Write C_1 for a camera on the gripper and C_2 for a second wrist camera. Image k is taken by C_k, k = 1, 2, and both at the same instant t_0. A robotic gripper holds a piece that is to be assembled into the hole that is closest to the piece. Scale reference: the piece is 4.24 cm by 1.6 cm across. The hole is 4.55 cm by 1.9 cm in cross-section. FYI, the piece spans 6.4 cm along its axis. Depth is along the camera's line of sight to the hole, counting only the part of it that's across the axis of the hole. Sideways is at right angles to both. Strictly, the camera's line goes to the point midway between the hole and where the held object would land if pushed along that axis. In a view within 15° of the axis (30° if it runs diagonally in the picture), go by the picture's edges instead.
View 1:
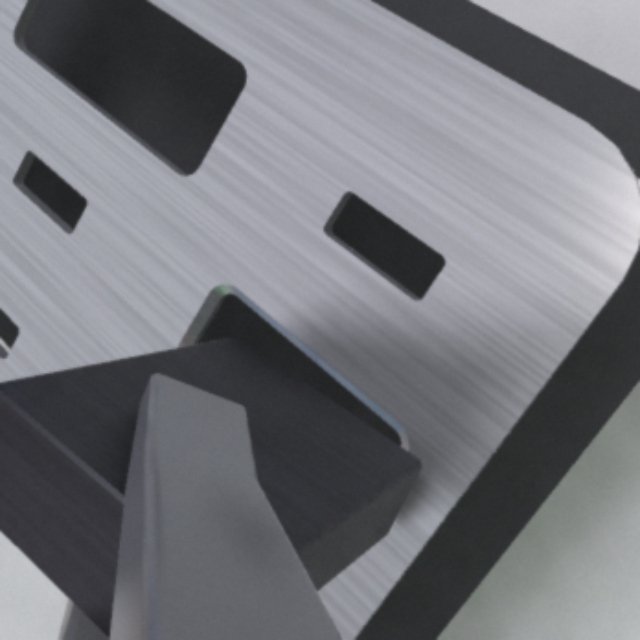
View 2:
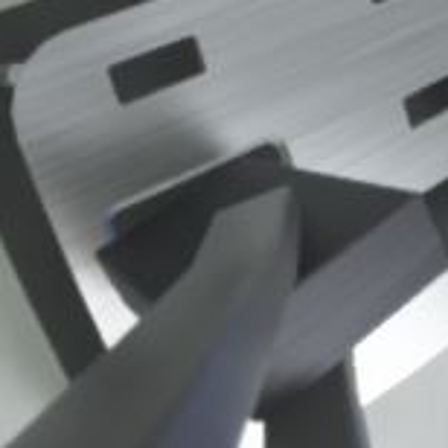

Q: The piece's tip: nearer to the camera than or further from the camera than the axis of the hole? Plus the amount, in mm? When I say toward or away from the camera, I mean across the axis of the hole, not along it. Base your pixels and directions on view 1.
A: 4.3 mm nearer
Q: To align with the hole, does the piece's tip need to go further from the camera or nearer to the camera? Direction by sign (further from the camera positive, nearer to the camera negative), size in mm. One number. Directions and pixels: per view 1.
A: 4.3
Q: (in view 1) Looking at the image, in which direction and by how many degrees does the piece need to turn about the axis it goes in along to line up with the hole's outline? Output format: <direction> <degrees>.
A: clockwise 8
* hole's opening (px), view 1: [282, 399]
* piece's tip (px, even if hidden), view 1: [305, 430]
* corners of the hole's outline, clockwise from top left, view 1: [222, 288], [404, 442], [347, 521], [177, 362]
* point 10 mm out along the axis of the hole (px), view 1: [256, 408]
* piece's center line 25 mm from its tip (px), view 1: [235, 460]
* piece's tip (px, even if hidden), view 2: [187, 231]
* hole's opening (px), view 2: [210, 213]
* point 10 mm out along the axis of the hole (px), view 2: [228, 220]
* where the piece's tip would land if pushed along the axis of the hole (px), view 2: [181, 228]
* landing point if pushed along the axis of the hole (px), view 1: [314, 426]
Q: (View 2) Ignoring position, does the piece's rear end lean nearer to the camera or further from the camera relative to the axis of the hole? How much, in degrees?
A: 0°
